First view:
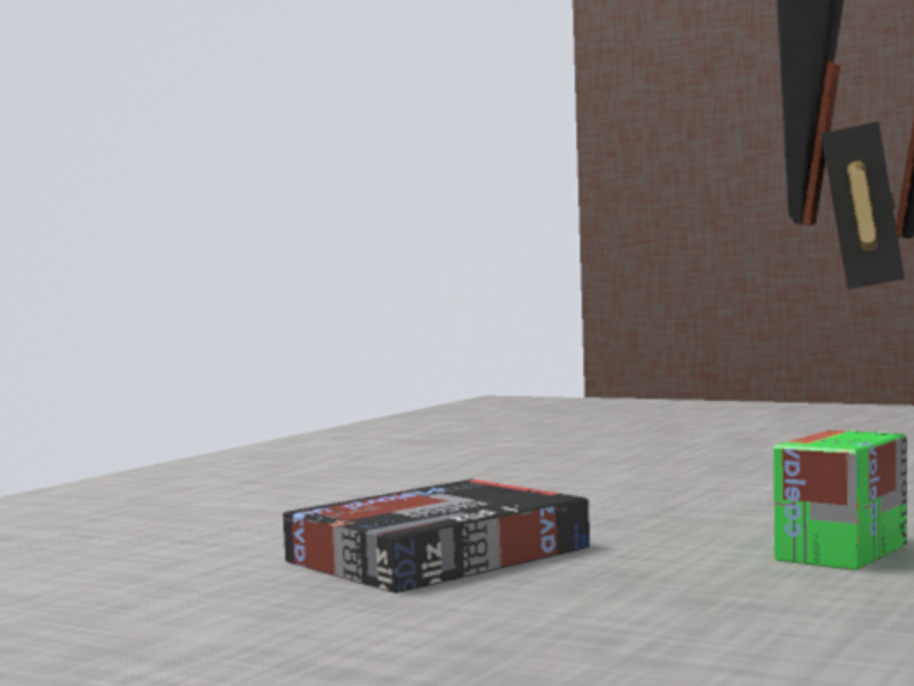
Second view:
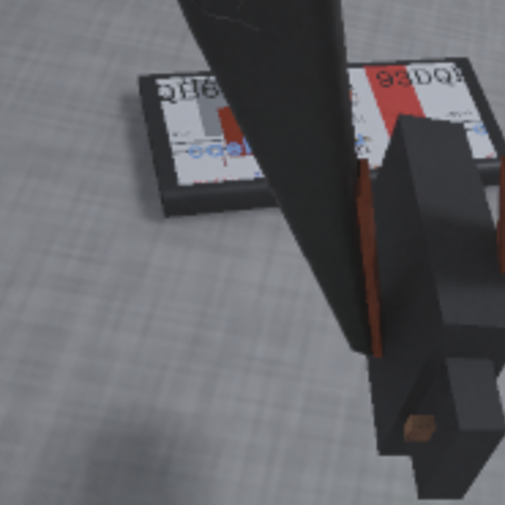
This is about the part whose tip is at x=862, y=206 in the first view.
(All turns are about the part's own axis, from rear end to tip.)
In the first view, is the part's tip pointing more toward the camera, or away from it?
toward
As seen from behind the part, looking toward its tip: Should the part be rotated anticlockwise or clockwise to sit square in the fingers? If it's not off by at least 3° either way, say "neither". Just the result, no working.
anticlockwise
